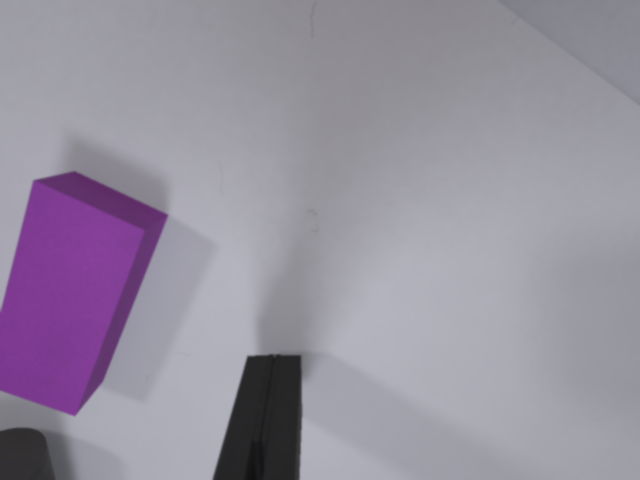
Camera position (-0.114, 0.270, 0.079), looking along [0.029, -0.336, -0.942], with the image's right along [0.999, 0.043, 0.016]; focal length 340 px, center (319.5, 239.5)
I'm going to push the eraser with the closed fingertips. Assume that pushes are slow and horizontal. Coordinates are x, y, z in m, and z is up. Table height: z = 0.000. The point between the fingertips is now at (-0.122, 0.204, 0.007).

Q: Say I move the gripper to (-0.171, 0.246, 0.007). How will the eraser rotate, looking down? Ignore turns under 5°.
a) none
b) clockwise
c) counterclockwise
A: c

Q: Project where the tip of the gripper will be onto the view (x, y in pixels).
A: (49, 221)

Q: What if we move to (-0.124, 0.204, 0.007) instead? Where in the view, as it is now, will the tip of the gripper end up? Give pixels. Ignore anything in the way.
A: (268, 383)

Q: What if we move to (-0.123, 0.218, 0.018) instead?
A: (263, 367)
